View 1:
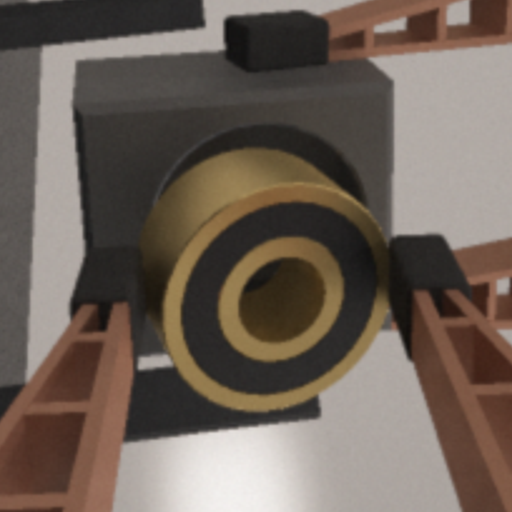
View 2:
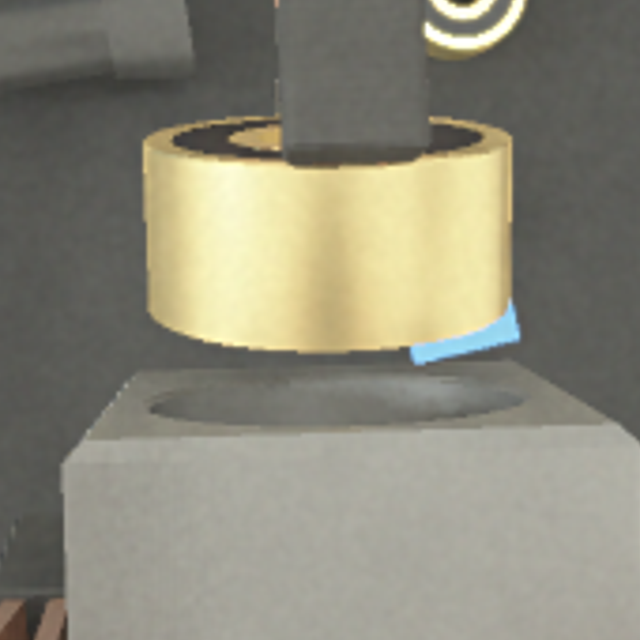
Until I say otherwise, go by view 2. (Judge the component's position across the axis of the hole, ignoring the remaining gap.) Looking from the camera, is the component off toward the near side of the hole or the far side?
Far side
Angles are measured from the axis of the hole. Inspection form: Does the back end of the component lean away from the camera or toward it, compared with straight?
The back end leans 11° toward the camera.
